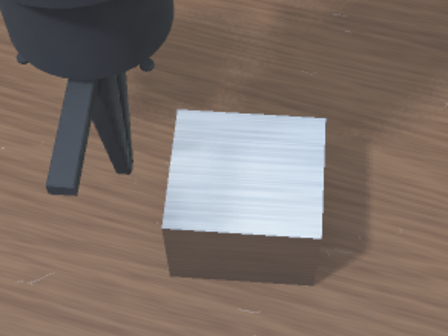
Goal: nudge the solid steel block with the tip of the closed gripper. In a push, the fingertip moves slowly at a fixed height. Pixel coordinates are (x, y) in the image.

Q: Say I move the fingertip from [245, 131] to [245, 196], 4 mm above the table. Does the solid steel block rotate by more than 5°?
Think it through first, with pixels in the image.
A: In the image, it goes mostly down.
The center of mass is at [246, 198]. Projected to the push's height, it's at [246, 219].
The push's line passes through the center of mass.
Pushing down, through the center of mass, slides it with almost no turn.
Answer: No.
